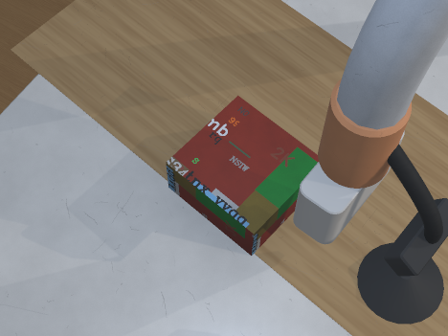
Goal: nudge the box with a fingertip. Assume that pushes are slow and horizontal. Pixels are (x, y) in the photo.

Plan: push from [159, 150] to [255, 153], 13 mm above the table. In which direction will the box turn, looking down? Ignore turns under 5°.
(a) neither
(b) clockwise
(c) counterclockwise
b
